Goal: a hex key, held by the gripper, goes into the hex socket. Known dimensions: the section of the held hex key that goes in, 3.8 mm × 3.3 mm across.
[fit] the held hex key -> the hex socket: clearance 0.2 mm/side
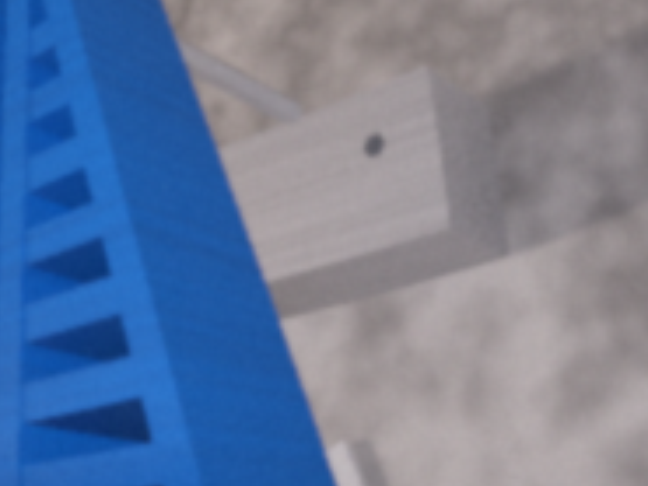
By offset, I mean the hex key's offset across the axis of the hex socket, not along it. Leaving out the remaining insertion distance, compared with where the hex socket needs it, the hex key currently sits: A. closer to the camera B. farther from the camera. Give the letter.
B
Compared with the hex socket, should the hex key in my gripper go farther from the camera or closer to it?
It should go closer to the camera.
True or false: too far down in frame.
True
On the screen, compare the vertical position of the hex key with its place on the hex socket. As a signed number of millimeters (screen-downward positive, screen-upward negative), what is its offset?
+1 mm
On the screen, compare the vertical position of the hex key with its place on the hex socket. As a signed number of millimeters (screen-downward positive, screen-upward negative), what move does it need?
-1 mm
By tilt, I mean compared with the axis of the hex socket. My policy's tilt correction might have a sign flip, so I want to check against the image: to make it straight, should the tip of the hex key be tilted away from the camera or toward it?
The tip should be tilted toward the camera.
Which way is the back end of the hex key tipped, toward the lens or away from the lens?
Toward the lens
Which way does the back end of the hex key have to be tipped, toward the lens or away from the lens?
Away from the lens
